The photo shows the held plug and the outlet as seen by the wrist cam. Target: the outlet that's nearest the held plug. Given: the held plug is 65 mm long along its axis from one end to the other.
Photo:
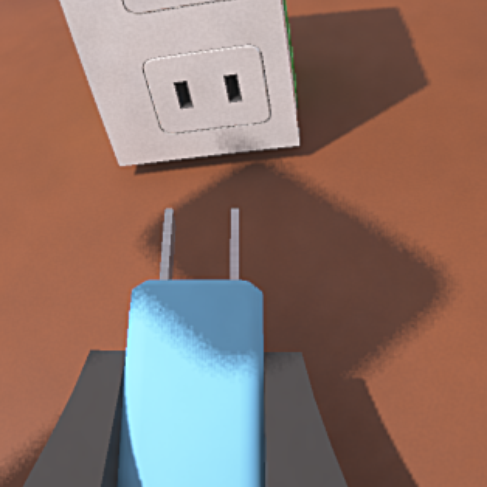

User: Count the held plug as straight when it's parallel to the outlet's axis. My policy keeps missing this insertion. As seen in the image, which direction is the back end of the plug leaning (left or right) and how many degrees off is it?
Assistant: Right, 3 degrees

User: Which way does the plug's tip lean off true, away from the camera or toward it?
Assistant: Toward

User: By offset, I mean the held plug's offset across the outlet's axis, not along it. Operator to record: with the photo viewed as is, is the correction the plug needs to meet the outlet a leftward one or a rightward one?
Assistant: Leftward

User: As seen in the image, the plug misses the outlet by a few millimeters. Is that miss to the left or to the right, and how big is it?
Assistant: To the right, 1.8 mm

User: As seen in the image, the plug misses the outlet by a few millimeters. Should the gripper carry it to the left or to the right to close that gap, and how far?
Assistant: To the left, 1.8 mm

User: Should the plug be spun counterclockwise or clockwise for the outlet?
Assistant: Counterclockwise
